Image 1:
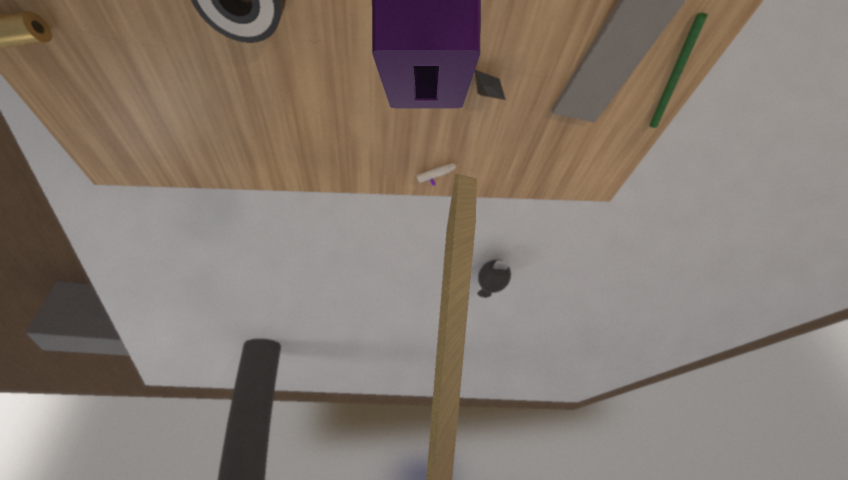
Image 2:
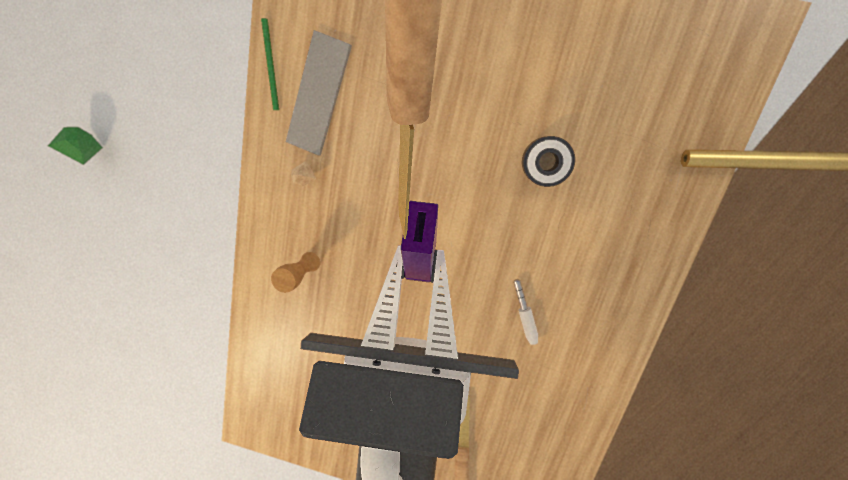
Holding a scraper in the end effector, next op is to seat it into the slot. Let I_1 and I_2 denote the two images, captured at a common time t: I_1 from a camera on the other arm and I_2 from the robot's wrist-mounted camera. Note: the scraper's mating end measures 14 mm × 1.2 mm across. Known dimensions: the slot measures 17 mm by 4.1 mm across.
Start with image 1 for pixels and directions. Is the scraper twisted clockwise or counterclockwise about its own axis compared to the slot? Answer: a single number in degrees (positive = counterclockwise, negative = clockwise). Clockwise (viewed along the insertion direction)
20

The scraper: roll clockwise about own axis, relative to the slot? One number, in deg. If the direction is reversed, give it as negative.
-20

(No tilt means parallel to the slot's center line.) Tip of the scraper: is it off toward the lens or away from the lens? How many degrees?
Toward the lens, 4°

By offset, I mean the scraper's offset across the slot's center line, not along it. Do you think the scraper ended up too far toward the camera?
Yes

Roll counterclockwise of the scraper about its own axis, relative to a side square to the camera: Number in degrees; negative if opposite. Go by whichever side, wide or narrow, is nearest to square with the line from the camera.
14

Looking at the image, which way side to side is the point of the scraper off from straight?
Right

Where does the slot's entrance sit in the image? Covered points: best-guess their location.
(426, 85)

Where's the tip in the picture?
(467, 176)

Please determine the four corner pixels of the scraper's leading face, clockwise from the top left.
(455, 173), (459, 174), (476, 178), (473, 178)

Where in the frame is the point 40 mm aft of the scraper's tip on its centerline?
(446, 410)

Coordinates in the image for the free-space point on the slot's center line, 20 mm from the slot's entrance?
(426, 195)

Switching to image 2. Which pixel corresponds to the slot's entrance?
(419, 226)

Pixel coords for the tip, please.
(402, 227)

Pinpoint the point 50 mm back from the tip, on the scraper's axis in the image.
(405, 152)

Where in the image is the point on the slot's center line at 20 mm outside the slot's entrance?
(419, 206)

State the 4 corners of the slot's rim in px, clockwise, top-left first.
(418, 211), (426, 212), (421, 242), (413, 241)

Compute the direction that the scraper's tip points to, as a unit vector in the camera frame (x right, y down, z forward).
[-0.08, 0.47, 0.88]

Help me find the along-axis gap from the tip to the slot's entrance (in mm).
17.5 mm

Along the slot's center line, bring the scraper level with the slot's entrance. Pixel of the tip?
(404, 243)

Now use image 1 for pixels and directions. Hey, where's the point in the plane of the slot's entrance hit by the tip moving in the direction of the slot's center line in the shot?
(467, 62)
